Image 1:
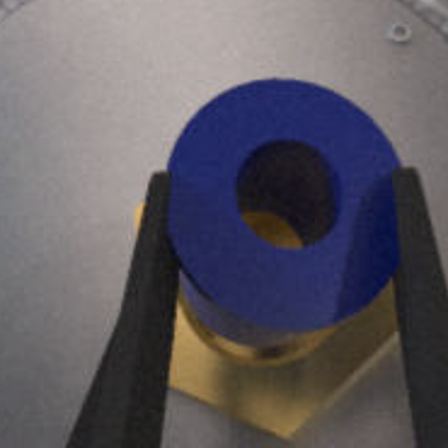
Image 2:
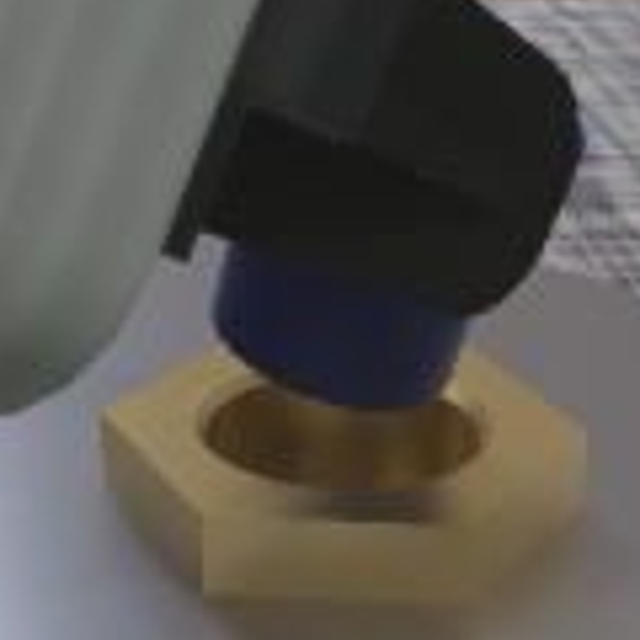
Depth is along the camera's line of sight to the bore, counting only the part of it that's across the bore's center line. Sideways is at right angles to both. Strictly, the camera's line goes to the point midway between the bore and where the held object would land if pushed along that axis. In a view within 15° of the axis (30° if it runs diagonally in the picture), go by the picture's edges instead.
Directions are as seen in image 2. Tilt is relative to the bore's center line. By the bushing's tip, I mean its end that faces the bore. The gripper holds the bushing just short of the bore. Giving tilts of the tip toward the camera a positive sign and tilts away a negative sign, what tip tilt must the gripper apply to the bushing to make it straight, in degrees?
+7°

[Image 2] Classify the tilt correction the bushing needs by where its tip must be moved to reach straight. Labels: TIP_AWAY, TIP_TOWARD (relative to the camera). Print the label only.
TIP_TOWARD

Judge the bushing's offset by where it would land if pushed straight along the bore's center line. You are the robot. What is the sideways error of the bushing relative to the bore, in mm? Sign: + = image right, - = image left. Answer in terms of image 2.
-1.3 mm

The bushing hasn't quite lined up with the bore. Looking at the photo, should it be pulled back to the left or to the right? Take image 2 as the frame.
It should be pulled back to the right.

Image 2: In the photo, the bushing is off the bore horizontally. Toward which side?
The left side

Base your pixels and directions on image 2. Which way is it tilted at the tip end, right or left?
left

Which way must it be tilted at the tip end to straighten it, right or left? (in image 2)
right

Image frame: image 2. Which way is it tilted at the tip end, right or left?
left

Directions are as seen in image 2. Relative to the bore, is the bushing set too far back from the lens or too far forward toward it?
Too far forward toward the lens, 1.7 mm.
